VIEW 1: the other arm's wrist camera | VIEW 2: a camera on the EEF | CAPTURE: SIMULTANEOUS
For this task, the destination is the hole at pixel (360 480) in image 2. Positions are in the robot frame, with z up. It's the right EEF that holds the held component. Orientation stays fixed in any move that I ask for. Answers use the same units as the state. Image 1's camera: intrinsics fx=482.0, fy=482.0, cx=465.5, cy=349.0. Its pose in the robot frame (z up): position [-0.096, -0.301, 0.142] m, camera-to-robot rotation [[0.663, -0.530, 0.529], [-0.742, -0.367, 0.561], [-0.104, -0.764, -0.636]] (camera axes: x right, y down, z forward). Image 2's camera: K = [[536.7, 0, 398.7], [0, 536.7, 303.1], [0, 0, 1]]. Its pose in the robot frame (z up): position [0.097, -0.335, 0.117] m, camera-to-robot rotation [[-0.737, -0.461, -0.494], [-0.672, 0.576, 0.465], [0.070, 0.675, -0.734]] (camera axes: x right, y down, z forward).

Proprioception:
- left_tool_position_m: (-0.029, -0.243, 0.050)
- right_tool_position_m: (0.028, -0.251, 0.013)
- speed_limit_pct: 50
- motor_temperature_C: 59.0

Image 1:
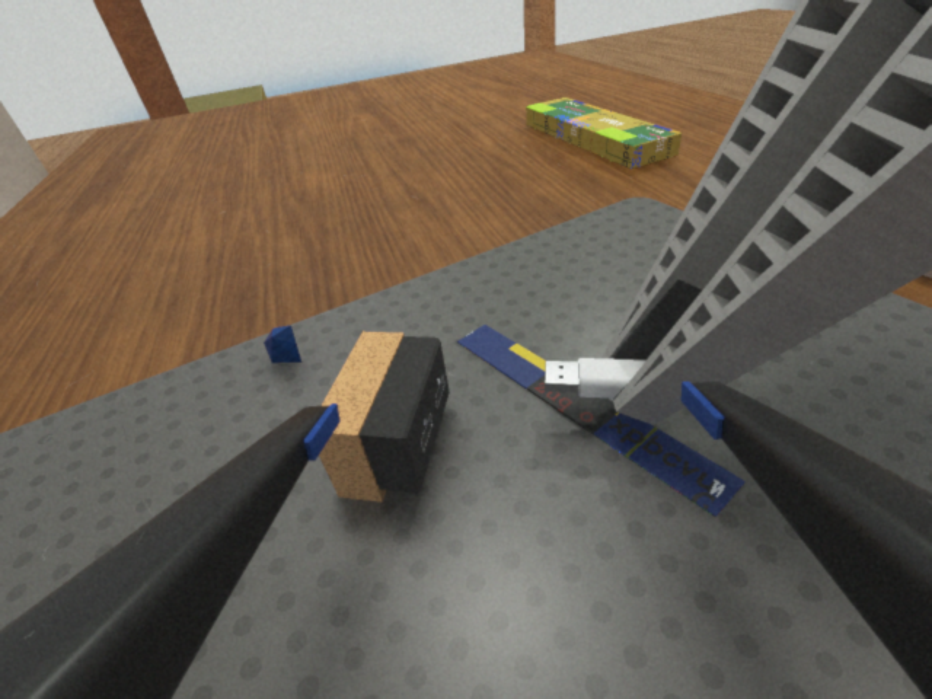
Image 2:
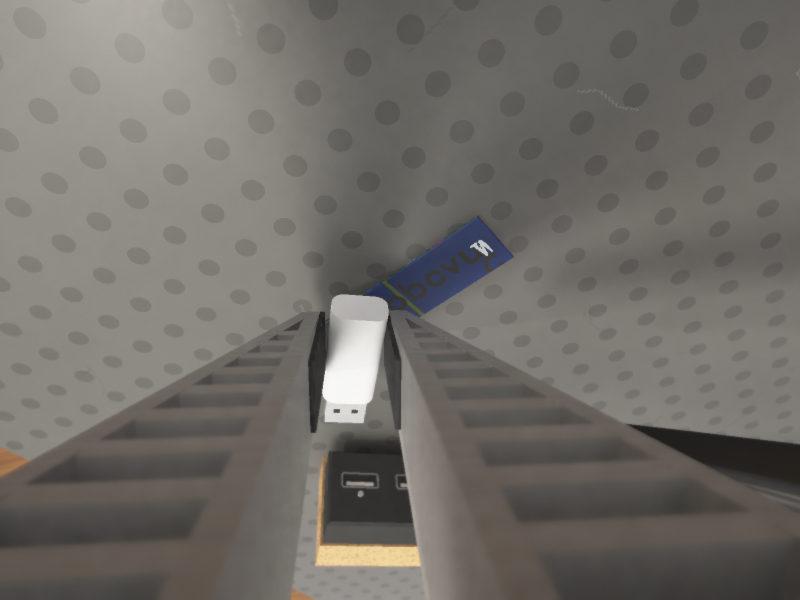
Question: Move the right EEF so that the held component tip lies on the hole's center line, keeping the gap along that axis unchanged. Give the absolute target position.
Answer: (0.019, -0.256, 0.013)
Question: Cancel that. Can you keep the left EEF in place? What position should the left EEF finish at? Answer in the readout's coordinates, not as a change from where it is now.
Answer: (-0.029, -0.243, 0.050)
